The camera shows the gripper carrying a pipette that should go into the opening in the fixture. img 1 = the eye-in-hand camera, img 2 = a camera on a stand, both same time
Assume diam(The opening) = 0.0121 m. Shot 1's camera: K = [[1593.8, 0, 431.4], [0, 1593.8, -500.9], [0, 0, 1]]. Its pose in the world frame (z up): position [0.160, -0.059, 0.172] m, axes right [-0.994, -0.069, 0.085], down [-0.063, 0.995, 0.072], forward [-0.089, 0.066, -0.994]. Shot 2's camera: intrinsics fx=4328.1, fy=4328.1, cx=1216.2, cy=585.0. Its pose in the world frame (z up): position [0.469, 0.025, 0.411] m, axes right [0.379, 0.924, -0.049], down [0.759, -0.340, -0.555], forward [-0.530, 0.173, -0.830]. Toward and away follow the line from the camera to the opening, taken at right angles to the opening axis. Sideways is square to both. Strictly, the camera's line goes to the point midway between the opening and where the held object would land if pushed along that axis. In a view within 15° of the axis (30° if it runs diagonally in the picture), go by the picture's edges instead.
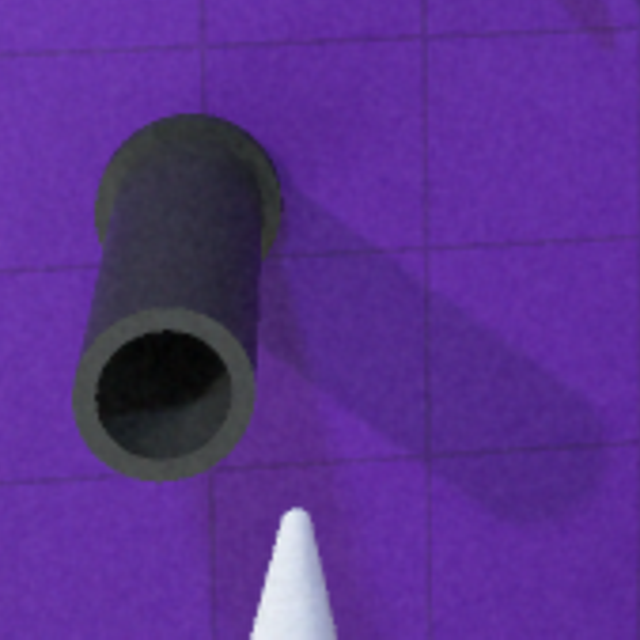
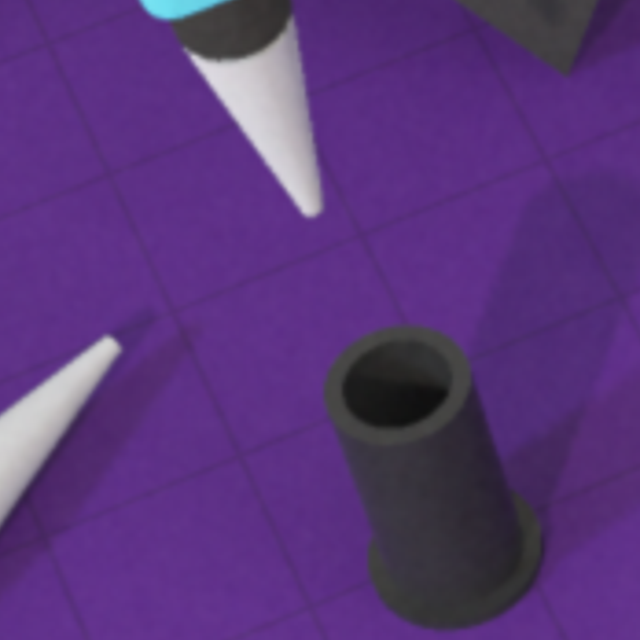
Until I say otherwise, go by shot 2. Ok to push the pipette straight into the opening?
Not yet. Move the pipette 2.3 mm right and 11.6 mm towards the camera. Then push it straight in.
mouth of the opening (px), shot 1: (164, 395)
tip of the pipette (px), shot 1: (296, 523)
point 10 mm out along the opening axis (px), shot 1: (154, 471)
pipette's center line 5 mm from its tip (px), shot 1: (295, 568)
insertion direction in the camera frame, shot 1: [-0.08, -0.07, 0.99]
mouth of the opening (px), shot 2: (397, 384)
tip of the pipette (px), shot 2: (312, 206)
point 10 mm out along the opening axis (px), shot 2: (378, 329)
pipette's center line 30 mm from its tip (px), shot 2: (238, 27)
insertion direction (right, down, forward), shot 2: [0.05, 0.56, 0.83]
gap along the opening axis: 18.8 mm
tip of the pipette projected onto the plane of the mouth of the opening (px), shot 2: (350, 313)
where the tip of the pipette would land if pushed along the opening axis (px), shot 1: (296, 375)
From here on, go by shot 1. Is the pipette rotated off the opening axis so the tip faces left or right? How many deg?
right, 1°
